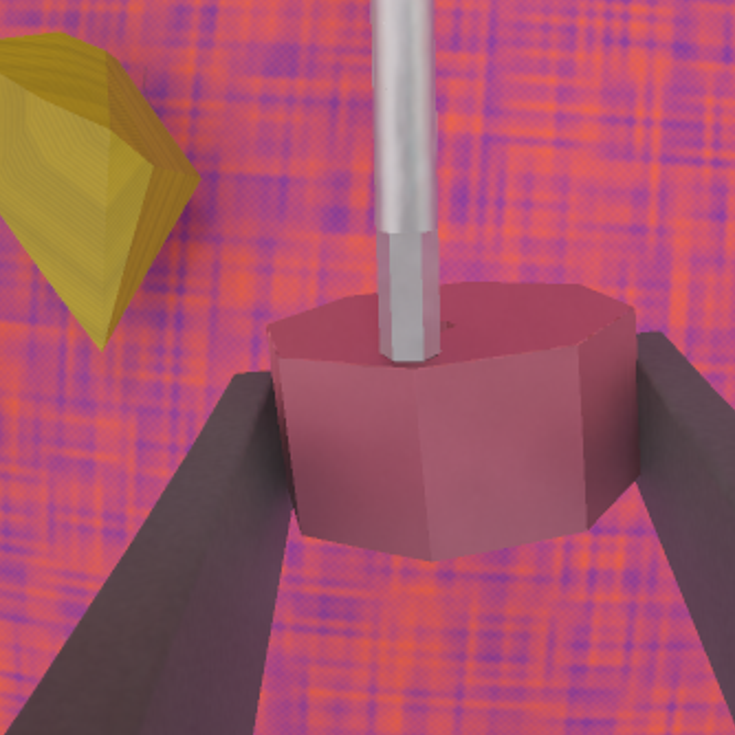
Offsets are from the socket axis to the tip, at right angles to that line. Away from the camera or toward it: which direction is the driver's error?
Toward the camera.
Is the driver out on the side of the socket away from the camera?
No
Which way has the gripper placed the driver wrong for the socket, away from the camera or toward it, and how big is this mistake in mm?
Toward the camera, 10.6 mm.
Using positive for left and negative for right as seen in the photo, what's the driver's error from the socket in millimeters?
+1.7 mm
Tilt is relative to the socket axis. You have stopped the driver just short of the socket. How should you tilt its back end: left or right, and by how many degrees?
Left, 4°
